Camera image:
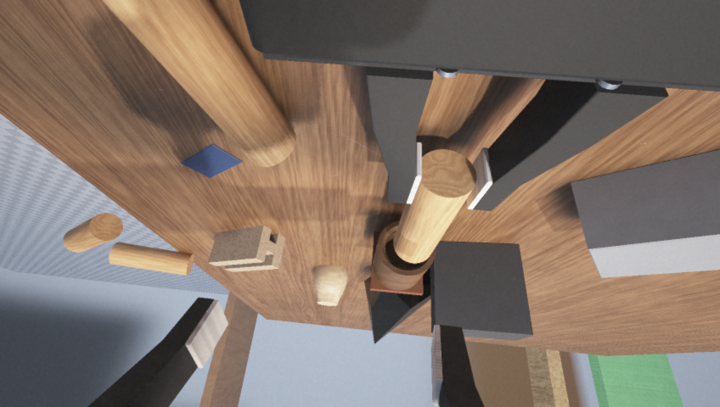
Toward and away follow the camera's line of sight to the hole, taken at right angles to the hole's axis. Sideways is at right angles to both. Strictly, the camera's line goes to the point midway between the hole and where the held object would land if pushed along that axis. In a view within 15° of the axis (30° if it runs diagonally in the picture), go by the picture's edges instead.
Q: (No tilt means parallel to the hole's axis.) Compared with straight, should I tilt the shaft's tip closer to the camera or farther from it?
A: Farther from the camera.
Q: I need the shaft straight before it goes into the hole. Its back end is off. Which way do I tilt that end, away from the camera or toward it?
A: Toward the camera.
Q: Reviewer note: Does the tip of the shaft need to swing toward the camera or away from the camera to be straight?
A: The tip needs to swing 2° away from the camera.
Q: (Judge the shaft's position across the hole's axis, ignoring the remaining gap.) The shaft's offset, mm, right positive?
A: 3 mm
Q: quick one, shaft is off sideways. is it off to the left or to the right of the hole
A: to the right
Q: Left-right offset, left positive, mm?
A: -3 mm
